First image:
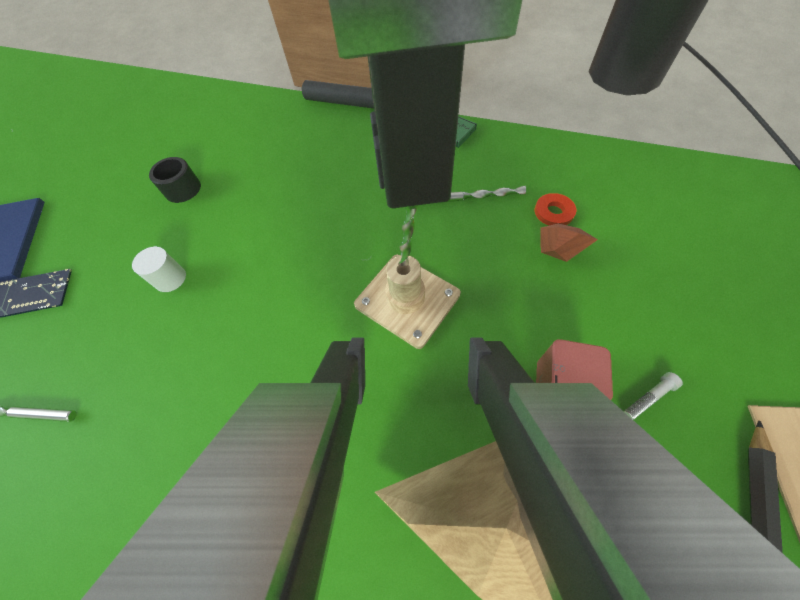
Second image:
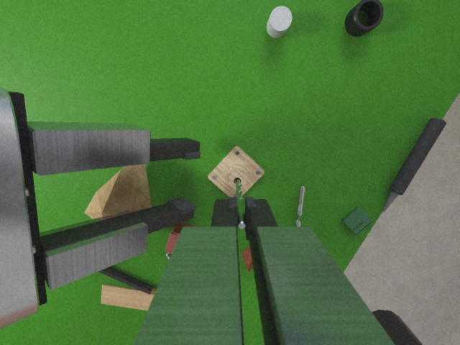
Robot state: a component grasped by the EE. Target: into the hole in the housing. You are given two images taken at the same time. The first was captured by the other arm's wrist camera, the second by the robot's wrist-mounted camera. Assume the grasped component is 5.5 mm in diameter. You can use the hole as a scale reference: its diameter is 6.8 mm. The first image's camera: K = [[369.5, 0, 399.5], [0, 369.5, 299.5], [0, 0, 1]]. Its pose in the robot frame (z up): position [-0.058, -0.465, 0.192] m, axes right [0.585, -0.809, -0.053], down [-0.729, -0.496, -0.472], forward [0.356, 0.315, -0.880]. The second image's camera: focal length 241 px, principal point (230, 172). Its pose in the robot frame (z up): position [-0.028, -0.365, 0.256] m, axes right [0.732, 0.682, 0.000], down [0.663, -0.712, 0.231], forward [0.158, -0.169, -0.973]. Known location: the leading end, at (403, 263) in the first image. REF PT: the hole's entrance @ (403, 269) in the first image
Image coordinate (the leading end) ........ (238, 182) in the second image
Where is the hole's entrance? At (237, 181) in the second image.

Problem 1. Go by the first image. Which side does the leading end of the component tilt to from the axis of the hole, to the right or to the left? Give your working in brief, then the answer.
Leading end at (403, 263)
30 mm back along its center line: (408, 221)
If it were straight, that would be at (400, 222)
The difference has a component of 8.5 px to the right
At about 2.49 px/mm, that's 8.5 / 2.49 = 3.4 mm
Its rear end leans asin(3.4 / 30) = 7° that way, so its leading end points to the left
So: left

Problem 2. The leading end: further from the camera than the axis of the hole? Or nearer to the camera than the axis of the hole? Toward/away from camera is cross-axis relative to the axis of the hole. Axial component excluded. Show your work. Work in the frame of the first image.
The first image: leading end at (403, 263), hole at (403, 269)
The second image: leading end at (238, 182), hole at (237, 181)
Let g be the gap along the axis, d the offset away from the first image's camera, and s the offset to the right in the first image
s ≈ 0.1 mm
In the first image it looks 2.5 mm out along the axis: 0.55 g + 0.84 d = 2.5
In the second image it looks 1.1 mm across the axis (right is positive): 0.98 d - 0.17 s = 1.1
Solving: g = 2.8 mm, d = 1.1 mm
So: further
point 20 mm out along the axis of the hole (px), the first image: (401, 243)
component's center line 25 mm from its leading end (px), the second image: (239, 193)
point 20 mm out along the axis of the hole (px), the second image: (238, 187)
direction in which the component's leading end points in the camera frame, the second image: [0.01, -0.34, 0.94]
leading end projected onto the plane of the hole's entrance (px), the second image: (238, 181)
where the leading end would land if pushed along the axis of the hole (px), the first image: (403, 266)

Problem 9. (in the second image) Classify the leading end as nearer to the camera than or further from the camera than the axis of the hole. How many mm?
further, 0.4 mm

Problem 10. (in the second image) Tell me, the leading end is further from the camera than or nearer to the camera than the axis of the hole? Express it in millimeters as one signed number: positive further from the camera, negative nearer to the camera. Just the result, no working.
0.4
